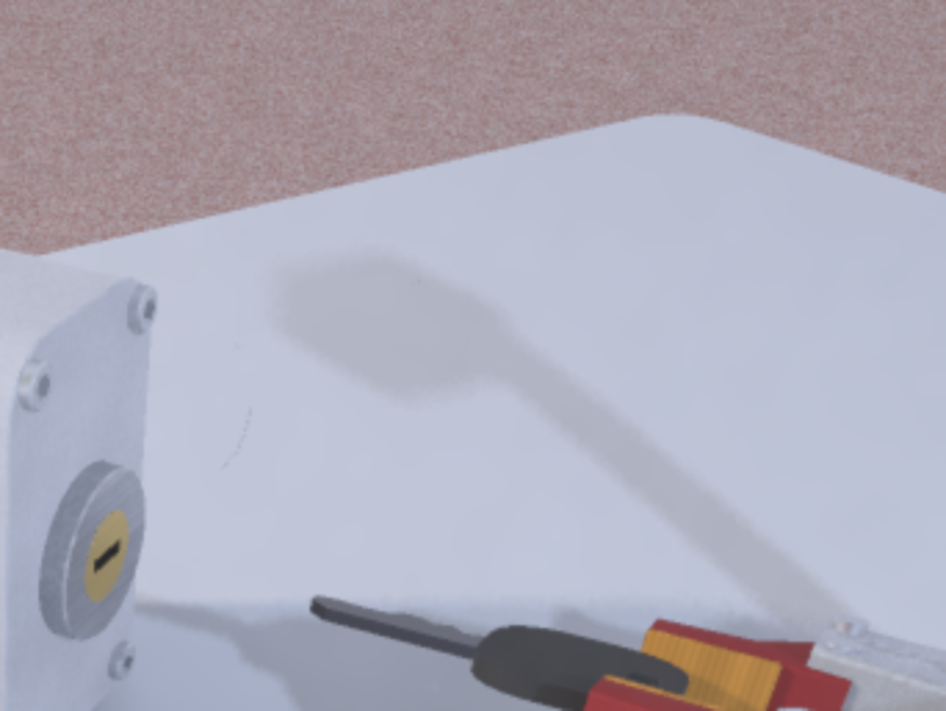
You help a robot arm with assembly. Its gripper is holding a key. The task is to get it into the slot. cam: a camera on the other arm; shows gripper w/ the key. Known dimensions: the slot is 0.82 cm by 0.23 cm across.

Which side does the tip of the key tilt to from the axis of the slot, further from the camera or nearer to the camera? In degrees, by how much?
Nearer, 2.1 degrees

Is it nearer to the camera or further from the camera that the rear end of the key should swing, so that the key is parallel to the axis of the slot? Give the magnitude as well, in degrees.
Nearer, 2.1 degrees

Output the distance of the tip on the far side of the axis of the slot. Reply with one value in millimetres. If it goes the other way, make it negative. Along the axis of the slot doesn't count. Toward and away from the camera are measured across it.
-1

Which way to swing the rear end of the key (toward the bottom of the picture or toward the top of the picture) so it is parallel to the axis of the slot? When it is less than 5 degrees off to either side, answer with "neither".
neither

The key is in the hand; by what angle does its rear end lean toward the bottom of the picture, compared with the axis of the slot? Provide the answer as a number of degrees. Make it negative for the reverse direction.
-0.9

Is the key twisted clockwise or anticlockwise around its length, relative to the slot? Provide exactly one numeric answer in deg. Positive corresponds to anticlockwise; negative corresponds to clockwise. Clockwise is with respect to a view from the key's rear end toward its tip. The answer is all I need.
-14.9

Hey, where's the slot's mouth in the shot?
(106, 556)

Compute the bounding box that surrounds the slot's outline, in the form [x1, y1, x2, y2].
[93, 537, 120, 575]

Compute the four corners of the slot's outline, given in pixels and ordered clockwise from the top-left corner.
(94, 560), (120, 537), (119, 551), (93, 575)

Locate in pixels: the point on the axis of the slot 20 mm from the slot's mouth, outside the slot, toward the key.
(229, 591)

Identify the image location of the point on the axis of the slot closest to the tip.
(311, 614)

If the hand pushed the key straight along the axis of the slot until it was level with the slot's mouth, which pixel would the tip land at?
(107, 545)

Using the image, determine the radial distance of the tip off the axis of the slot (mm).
2 mm
